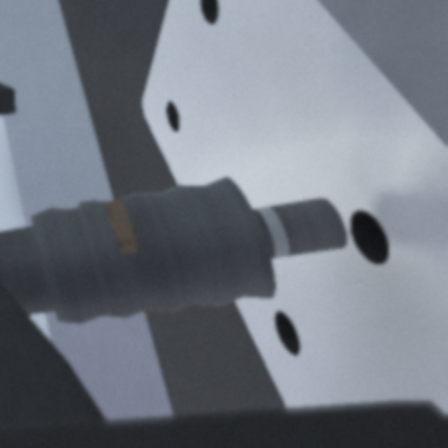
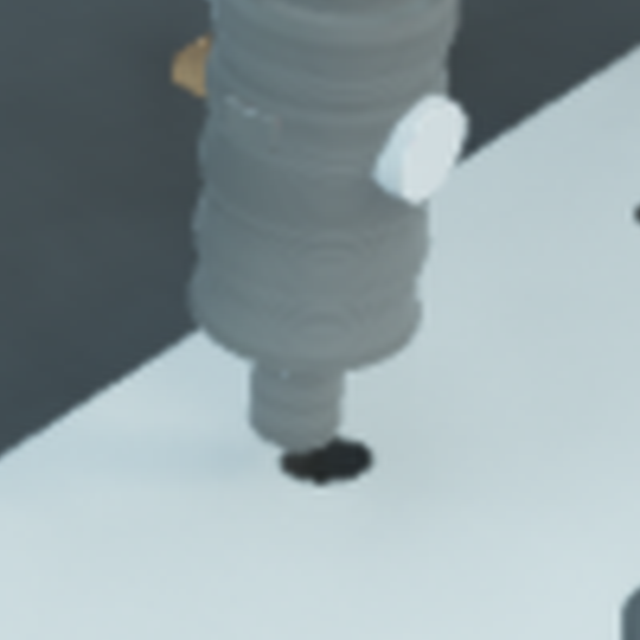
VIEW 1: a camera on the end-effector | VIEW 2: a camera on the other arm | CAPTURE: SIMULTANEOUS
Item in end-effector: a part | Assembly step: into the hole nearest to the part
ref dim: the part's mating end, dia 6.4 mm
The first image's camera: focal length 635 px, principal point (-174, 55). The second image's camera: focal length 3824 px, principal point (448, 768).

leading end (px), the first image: (333, 222)
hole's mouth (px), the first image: (368, 237)
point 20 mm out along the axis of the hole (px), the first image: (201, 254)
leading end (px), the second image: (293, 423)
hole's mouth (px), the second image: (326, 460)
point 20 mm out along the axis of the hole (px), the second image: (311, 197)
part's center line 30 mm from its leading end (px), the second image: (330, 45)
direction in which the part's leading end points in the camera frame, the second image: [-0.10, 0.73, 0.67]
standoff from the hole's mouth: 3.5 mm
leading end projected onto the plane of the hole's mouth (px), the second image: (296, 467)
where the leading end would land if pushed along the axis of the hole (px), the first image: (363, 219)
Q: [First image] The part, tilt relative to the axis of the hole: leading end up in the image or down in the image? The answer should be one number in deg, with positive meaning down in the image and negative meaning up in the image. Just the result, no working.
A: -3
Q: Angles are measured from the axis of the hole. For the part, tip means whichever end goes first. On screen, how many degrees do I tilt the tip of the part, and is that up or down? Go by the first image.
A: 3°, down
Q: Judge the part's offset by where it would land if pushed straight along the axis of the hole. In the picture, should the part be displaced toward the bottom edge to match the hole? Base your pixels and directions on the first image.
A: Yes
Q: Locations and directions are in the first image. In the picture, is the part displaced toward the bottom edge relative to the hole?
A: No
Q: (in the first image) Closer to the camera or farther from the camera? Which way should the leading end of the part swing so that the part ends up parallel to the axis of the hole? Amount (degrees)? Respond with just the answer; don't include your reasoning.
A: farther, 11°
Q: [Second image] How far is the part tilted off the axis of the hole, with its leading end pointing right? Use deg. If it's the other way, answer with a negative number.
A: -7
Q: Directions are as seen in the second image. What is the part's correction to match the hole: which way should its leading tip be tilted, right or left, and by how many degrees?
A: Right, 7 degrees
